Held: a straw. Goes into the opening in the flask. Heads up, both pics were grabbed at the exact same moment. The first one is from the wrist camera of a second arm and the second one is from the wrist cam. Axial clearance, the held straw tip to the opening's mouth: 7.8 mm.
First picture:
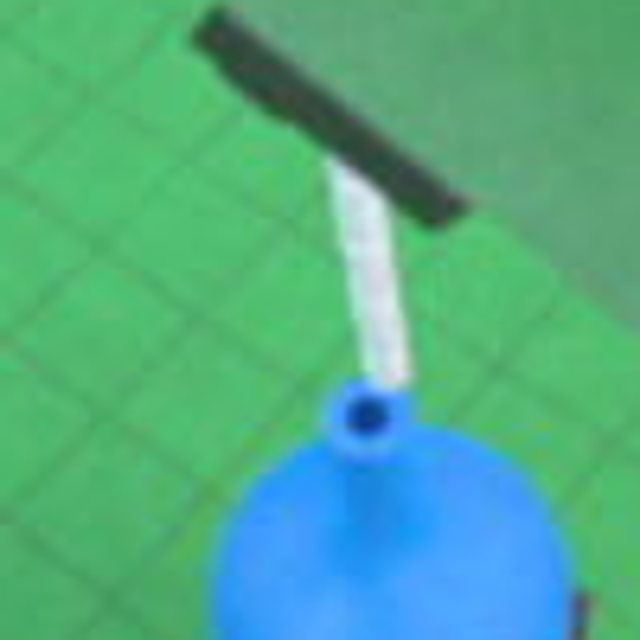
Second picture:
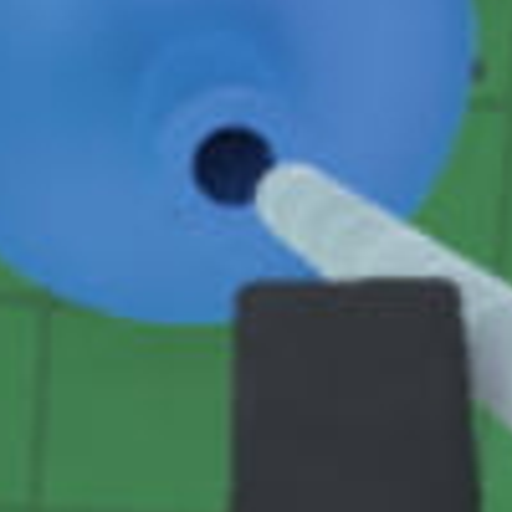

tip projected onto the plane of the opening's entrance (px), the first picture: (390, 399)
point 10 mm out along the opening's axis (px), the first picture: (363, 382)
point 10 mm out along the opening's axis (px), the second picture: (243, 192)
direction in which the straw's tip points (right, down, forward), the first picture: [0.07, 0.58, 0.81]
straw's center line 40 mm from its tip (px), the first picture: (356, 185)
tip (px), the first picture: (387, 373)
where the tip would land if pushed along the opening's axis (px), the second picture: (283, 179)
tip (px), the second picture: (292, 199)
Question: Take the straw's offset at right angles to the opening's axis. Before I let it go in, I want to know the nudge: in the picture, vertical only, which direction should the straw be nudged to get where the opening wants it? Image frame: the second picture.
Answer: Up
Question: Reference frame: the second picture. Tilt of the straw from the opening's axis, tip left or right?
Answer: left
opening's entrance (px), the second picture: (233, 166)
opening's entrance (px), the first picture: (367, 416)
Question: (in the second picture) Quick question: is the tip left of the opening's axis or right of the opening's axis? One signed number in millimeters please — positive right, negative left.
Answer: 3.9
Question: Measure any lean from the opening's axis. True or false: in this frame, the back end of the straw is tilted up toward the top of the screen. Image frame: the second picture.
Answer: True
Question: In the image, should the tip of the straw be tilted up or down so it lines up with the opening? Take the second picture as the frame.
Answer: up
